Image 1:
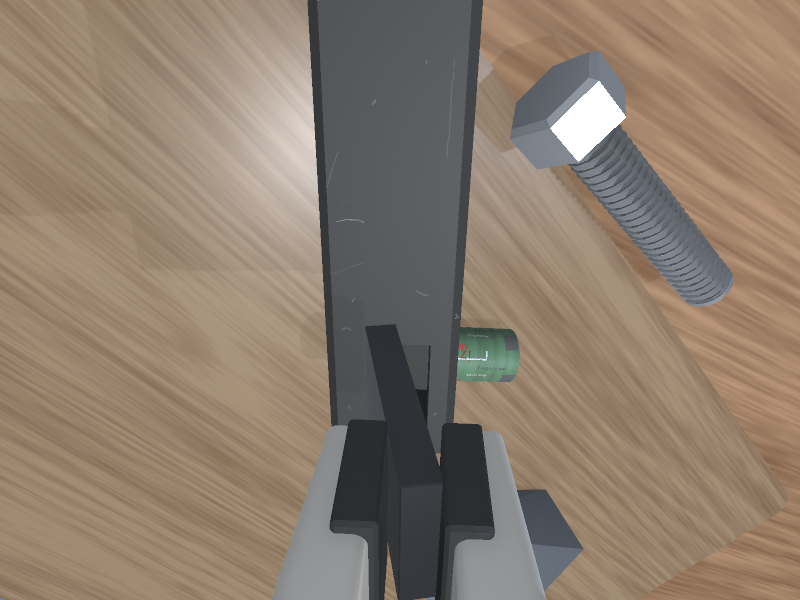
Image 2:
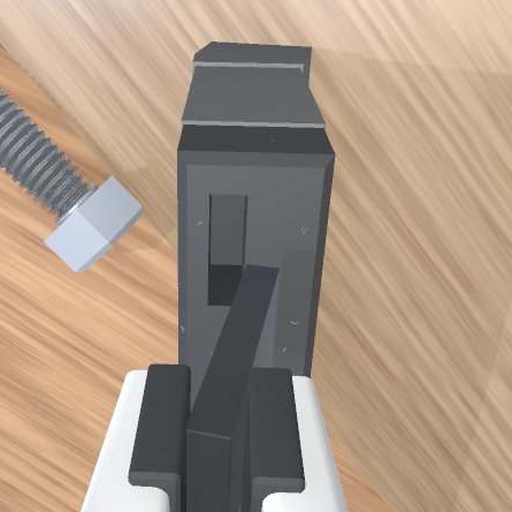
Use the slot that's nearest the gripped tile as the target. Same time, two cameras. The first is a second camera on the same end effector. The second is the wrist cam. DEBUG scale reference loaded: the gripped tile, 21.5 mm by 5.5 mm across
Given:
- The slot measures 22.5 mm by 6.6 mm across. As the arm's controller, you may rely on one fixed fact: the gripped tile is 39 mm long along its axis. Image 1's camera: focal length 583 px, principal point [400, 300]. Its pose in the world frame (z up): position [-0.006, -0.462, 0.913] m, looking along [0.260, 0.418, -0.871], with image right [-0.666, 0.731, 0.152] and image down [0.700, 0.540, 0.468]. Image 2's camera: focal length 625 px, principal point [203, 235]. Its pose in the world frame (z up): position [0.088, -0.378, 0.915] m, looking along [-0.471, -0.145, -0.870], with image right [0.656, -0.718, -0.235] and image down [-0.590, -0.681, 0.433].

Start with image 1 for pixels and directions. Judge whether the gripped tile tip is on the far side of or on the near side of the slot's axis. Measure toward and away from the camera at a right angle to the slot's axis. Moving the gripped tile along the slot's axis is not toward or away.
near side
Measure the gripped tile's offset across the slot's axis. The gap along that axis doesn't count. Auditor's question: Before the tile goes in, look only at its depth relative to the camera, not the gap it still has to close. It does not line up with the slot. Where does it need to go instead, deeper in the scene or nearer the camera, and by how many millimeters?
Deeper in the scene, 9 mm
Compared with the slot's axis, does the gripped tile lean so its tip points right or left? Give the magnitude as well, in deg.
12 deg left
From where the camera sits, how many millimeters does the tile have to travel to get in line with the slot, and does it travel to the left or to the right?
7 mm, to the right
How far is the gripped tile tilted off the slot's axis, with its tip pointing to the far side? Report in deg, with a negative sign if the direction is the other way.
1
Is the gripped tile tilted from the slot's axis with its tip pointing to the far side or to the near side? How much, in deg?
1 deg to the far side
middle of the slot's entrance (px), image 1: [412, 391]
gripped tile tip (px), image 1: [380, 373]
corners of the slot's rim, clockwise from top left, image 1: [397, 344], [430, 345], [426, 433], [396, 432]
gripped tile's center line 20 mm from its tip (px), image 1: [396, 445]
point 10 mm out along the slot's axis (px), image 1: [411, 422]
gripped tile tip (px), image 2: [260, 318]
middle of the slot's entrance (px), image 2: [226, 252]
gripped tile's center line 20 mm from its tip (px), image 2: [237, 394]
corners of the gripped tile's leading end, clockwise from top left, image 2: [247, 263], [279, 267], [271, 369], [242, 364]
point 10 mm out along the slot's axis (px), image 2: [226, 281]
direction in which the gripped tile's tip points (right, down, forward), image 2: [0.24, -0.44, 0.86]
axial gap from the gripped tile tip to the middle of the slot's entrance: 7 mm
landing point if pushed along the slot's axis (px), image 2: [258, 297]
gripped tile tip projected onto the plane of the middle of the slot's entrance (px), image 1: [383, 353]
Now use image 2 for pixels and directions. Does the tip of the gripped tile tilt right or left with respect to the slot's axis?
right
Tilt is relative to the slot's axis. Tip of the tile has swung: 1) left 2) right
2
